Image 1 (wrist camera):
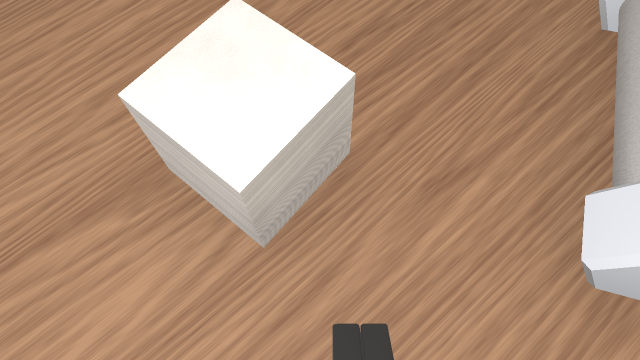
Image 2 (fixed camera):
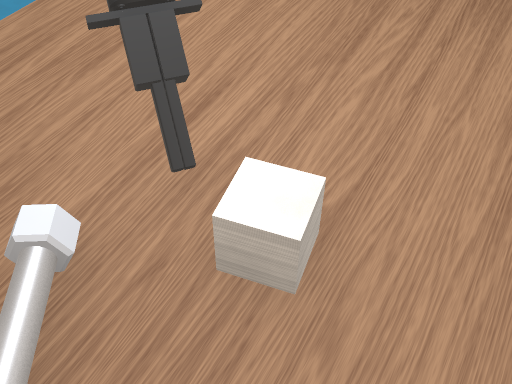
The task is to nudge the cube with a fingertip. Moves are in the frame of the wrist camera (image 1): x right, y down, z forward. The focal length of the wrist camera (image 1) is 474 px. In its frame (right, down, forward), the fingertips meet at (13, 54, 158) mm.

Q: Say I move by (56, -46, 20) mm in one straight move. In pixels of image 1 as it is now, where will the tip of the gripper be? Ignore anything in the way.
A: (504, 200)

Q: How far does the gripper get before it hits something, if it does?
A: All the way

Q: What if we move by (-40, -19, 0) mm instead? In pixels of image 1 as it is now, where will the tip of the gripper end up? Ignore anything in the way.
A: (239, 284)
